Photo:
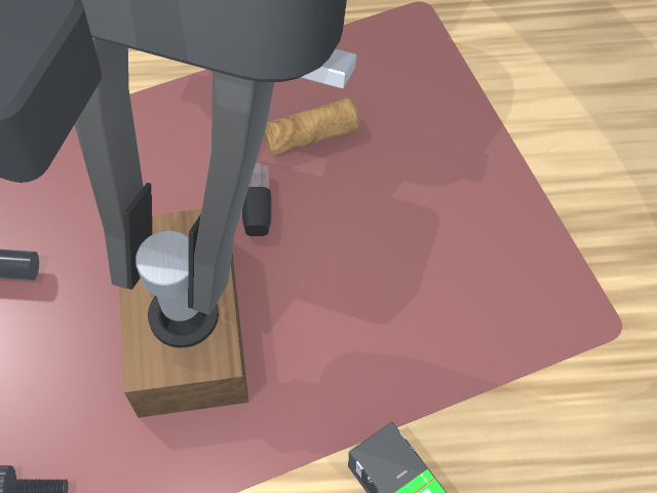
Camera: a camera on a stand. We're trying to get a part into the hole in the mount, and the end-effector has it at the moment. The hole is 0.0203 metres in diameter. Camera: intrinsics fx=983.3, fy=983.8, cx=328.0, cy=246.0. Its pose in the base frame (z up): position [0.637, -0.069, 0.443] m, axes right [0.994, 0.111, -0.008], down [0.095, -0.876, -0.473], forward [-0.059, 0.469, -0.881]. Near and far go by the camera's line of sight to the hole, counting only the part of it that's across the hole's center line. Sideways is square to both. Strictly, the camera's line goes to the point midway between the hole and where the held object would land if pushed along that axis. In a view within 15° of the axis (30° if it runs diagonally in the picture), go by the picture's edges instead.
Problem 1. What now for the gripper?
It's lined up and straight, so push it straight in.
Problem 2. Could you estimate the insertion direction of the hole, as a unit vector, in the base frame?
[0.00, 0.00, -1.00]
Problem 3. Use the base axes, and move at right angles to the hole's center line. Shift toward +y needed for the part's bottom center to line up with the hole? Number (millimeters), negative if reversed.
-0.5
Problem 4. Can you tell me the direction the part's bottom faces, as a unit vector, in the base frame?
[0.00, 0.00, -1.00]
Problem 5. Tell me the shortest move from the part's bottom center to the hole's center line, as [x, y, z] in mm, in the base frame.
[-0.6, -0.5, 0.0]
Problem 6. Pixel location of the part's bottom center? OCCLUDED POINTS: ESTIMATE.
[181, 302]
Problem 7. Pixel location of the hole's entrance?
[182, 312]
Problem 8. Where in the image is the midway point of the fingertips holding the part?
[170, 283]
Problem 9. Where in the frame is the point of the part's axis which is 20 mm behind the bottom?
[174, 282]
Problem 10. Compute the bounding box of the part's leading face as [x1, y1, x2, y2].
[160, 283, 201, 321]
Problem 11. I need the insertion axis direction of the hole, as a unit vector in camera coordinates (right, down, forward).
[0.01, 0.47, 0.88]
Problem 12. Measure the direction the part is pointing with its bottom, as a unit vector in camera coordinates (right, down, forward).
[0.00, 0.47, 0.88]
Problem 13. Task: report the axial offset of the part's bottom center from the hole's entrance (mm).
9.8 mm
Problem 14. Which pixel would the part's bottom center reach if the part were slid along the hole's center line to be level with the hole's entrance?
[184, 311]
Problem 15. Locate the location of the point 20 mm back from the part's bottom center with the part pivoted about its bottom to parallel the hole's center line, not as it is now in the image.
[174, 282]
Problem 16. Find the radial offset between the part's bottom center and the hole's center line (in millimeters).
0.8 mm
